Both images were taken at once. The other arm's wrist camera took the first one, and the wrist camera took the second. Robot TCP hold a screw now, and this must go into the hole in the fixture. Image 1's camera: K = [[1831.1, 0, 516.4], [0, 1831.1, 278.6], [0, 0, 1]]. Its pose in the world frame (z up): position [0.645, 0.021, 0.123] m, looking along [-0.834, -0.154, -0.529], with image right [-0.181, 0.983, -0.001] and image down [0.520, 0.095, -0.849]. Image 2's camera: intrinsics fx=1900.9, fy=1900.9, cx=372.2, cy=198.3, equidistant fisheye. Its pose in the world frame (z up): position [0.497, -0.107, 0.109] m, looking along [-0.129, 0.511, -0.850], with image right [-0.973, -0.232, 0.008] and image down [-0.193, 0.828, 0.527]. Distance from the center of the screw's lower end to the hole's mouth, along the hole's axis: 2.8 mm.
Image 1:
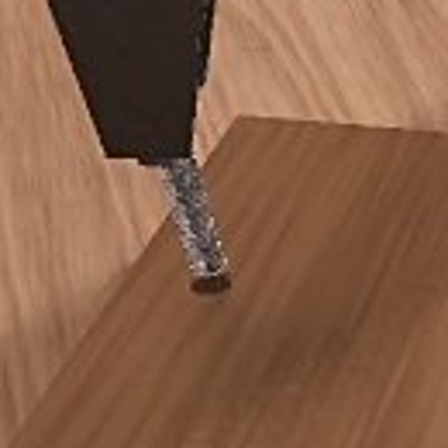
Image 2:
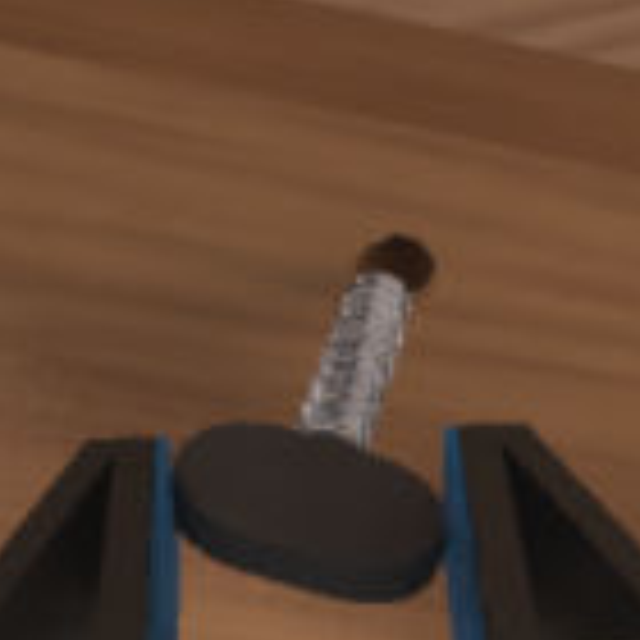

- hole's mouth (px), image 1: (210, 282)
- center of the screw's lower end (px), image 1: (208, 266)
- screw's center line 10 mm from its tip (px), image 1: (187, 196)
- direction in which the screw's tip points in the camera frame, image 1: [0.11, 0.74, 0.66]
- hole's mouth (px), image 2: (396, 271)
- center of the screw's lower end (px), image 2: (378, 300)
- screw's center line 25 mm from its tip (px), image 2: (297, 542)
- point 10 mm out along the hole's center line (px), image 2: (400, 371)
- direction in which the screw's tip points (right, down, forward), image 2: [0.16, -0.41, 0.90]
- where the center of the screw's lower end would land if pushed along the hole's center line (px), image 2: (378, 273)
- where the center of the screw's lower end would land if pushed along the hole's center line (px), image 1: (210, 287)
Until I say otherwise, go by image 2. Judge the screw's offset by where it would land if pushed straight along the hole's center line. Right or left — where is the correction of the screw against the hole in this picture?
Right
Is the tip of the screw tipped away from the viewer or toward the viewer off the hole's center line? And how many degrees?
away, 7°
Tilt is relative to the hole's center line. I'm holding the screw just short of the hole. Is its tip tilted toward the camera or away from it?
Away from the camera.
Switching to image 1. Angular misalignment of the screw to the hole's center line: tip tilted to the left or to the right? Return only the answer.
right
